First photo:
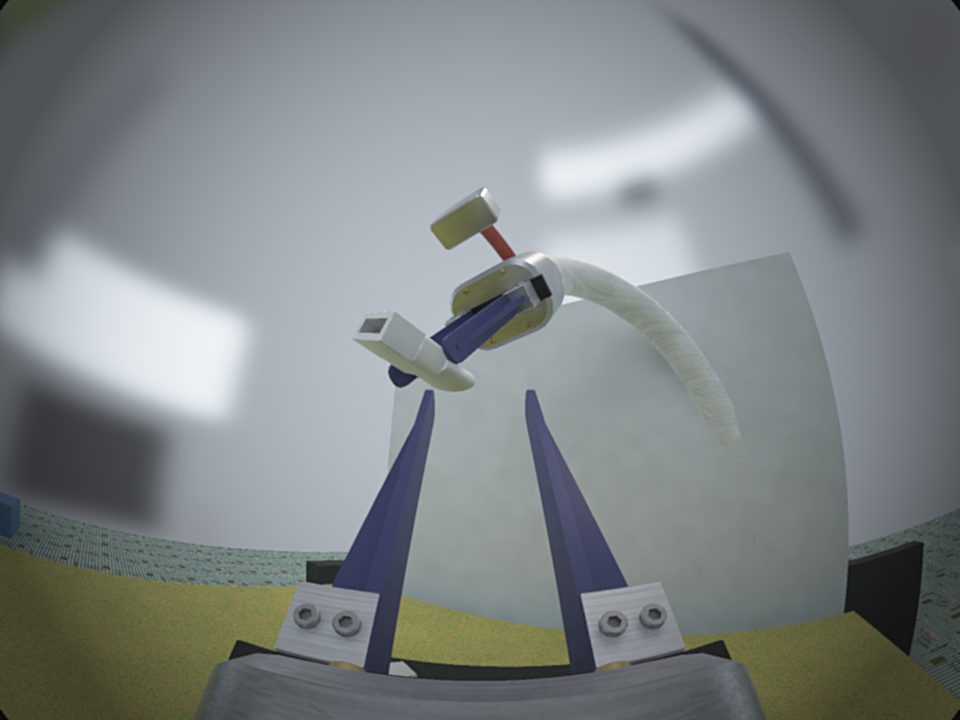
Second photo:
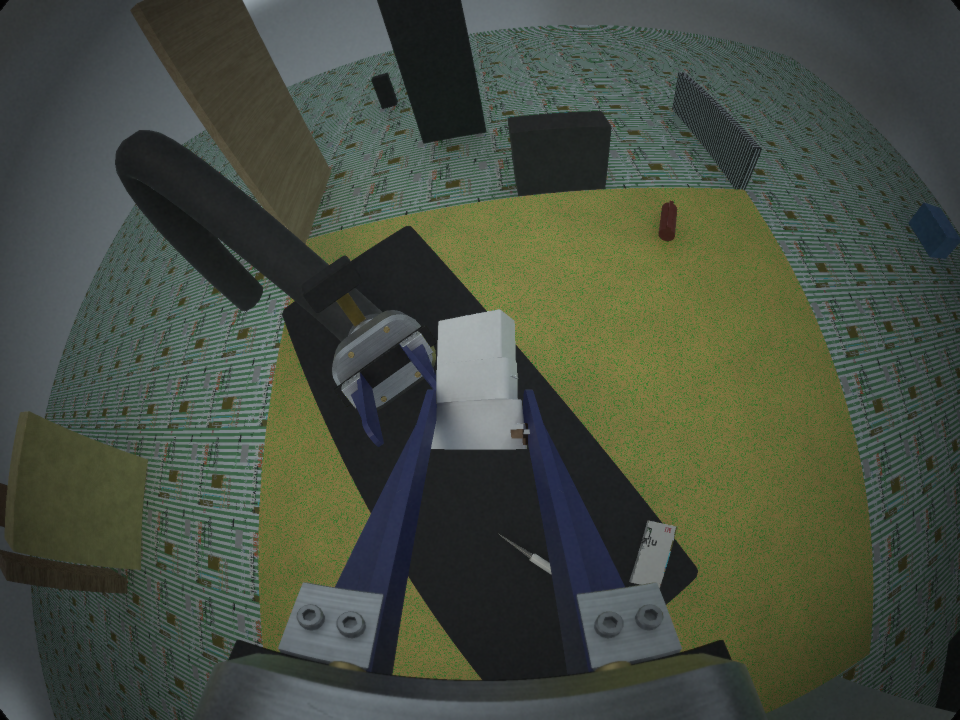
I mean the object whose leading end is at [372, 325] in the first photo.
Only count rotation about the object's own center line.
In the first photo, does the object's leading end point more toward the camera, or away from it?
Toward
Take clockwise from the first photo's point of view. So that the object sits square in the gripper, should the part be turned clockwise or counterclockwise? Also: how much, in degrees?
Counterclockwise, 27.6°
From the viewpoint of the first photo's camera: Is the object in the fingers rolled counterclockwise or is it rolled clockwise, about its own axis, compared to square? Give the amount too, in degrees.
Clockwise, 27.6°
